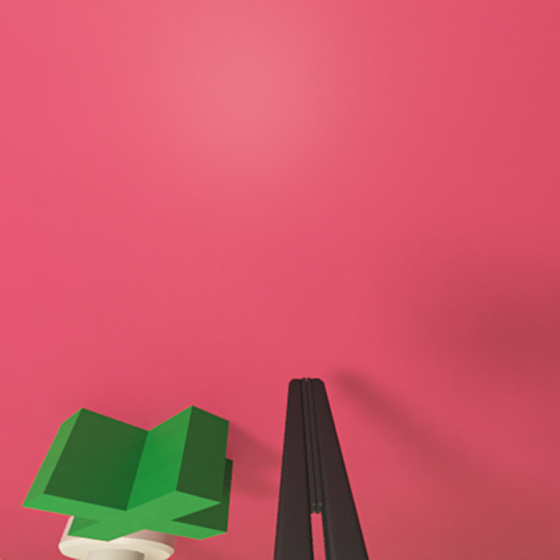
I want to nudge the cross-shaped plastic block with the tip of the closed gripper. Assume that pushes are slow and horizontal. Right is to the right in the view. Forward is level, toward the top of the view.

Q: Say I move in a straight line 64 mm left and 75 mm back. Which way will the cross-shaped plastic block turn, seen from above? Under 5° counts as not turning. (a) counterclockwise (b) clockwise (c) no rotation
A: c
